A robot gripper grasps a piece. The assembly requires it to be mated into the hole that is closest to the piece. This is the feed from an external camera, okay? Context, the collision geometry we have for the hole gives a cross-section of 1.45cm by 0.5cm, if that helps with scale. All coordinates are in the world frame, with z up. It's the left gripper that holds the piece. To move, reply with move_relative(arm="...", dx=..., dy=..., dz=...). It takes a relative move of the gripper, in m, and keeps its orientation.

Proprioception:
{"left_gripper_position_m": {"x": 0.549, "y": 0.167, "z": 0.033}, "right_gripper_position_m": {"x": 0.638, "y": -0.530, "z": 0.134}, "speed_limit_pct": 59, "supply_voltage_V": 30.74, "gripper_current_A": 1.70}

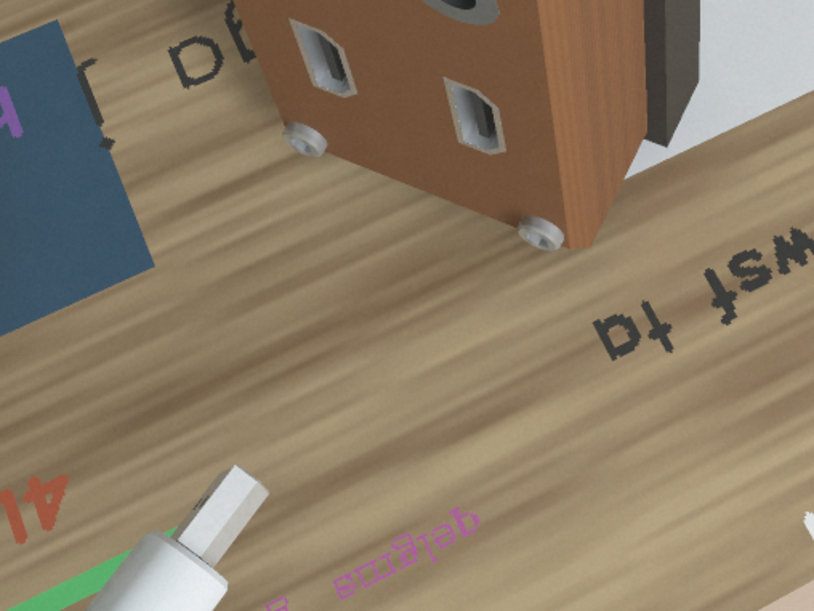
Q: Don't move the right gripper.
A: move_relative(arm="right", dx=0.000, dy=0.000, dz=0.000)

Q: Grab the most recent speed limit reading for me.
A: 59%
